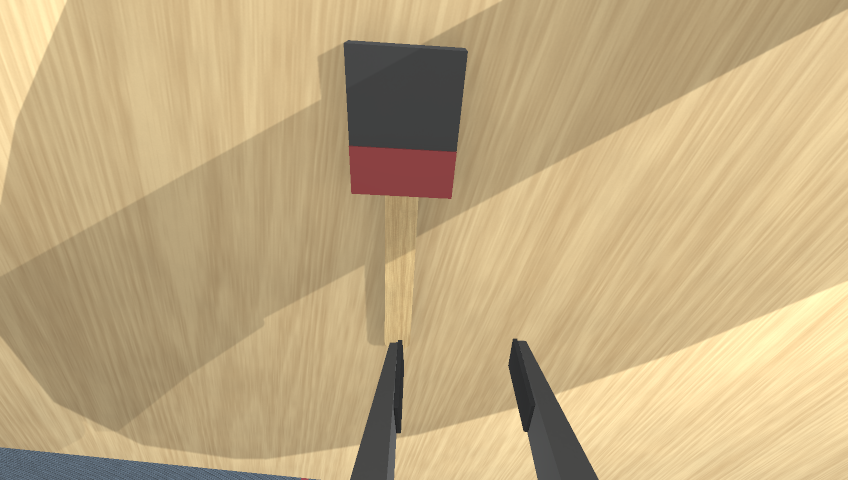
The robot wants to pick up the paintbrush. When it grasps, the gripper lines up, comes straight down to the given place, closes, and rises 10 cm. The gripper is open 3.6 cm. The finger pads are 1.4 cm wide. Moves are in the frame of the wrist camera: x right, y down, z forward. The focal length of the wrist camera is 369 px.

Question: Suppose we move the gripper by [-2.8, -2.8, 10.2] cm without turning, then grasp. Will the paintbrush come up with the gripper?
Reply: Yes.

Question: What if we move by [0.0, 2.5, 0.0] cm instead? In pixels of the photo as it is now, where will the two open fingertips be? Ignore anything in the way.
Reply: [403, 426] and [510, 424]

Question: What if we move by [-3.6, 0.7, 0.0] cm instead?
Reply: [297, 372] and [404, 371]

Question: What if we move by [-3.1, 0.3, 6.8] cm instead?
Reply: [350, 318] and [419, 317]
